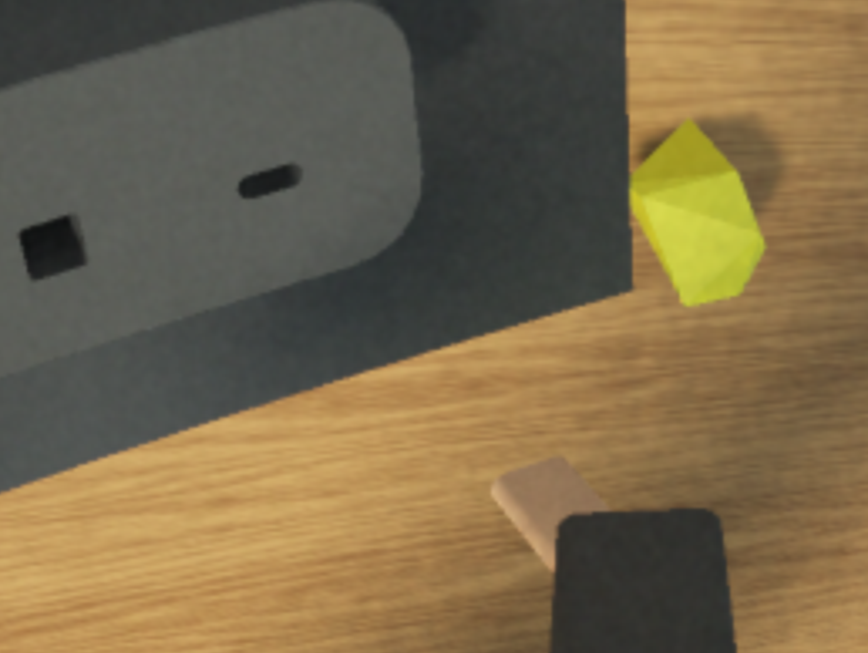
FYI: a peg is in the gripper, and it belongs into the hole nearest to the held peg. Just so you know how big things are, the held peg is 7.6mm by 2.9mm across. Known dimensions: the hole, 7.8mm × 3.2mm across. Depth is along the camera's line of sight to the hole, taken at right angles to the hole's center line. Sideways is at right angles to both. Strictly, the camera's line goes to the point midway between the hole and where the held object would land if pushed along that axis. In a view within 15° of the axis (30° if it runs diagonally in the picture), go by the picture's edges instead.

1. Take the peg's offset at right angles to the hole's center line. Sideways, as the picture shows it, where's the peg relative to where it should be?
Too far right
